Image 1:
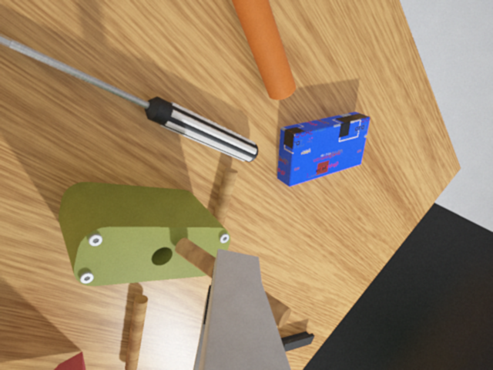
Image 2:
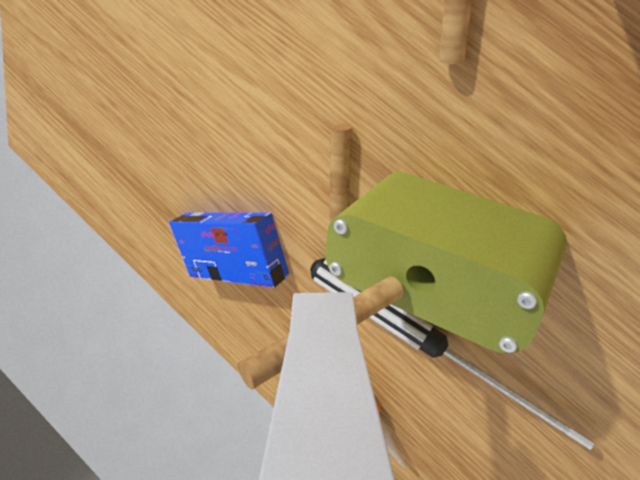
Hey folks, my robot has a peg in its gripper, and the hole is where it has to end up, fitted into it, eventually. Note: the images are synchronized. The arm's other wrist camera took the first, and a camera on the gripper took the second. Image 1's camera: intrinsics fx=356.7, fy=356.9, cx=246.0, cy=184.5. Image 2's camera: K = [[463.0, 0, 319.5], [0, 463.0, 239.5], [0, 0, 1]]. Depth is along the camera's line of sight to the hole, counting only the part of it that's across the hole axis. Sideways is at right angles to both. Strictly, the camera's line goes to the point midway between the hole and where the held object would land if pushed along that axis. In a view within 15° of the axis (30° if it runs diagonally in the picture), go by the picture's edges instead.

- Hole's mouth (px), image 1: (162, 256)
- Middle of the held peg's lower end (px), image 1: (181, 245)
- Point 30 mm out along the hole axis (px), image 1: (189, 299)
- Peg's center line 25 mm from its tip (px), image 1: (221, 273)
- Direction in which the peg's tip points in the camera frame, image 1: [-0.76, -0.38, 0.52]
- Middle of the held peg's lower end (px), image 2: (394, 287)
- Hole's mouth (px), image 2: (420, 278)
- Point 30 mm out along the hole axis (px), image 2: (379, 333)
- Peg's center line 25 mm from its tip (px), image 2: (338, 320)
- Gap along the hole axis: 1 mm
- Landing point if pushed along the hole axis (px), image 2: (396, 285)
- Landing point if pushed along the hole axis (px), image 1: (180, 244)
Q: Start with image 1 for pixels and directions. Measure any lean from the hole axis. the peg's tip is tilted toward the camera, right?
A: yes
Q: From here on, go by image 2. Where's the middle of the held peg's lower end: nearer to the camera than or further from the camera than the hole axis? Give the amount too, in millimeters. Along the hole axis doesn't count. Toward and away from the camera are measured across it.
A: 9 mm further
